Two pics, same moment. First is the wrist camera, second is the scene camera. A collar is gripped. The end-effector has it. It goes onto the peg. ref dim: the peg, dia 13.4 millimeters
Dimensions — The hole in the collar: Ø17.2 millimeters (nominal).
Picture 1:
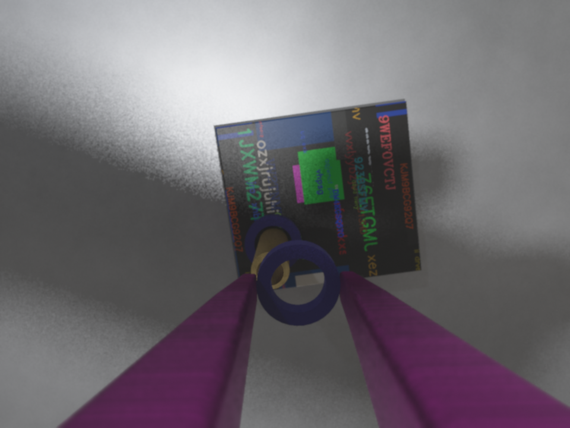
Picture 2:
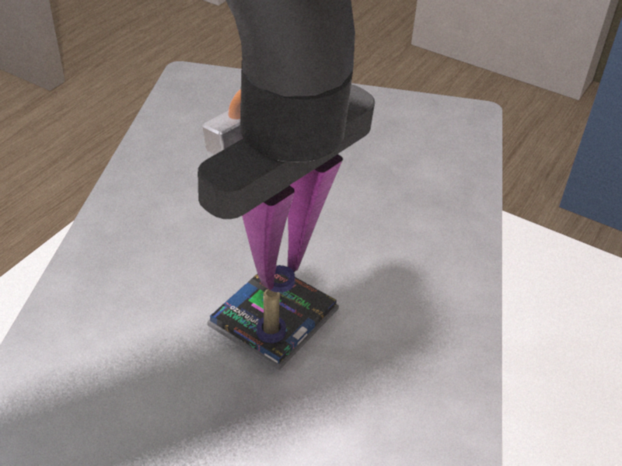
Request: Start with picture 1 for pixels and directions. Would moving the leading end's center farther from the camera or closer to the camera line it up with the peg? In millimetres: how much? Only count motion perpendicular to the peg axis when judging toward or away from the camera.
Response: Closer, 0.1 mm
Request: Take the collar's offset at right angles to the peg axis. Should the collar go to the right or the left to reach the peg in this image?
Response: The left
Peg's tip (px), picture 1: [270, 272]
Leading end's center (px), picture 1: [297, 279]
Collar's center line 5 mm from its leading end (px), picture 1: [298, 284]
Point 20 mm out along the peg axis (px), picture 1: [267, 292]
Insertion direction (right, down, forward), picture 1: [0.00, -0.14, 0.99]
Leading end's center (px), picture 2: [279, 281]
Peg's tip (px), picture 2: [271, 293]
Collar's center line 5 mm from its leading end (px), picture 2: [279, 277]
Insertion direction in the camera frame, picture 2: [-0.04, 0.73, 0.68]
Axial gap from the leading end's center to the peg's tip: 7.3 mm
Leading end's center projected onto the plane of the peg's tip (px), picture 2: [279, 287]
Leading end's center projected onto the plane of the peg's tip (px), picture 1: [296, 272]
